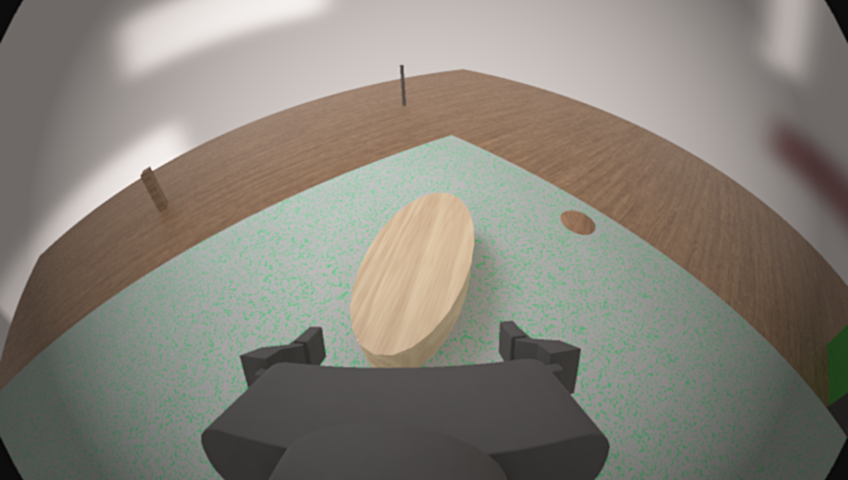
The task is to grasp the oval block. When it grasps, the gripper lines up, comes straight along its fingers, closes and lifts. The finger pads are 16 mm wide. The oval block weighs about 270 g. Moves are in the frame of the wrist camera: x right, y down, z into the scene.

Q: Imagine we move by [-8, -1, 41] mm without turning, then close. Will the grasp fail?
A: Yes

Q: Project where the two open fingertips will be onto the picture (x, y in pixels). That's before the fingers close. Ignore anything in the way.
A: [333, 320] and [472, 317]

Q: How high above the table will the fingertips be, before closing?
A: 35 mm

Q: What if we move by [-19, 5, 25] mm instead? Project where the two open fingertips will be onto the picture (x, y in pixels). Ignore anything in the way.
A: [309, 335] and [457, 334]

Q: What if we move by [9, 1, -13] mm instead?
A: [332, 353] and [521, 345]

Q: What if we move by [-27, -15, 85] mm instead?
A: [326, 289] and [440, 287]

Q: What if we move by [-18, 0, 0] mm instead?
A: [295, 339] and [465, 339]

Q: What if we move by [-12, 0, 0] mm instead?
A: [304, 340] and [477, 338]

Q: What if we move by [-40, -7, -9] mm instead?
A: [253, 328] and [423, 333]

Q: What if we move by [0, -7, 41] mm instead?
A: [343, 313] and [484, 308]

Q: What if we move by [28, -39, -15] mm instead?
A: [367, 277] and [563, 267]
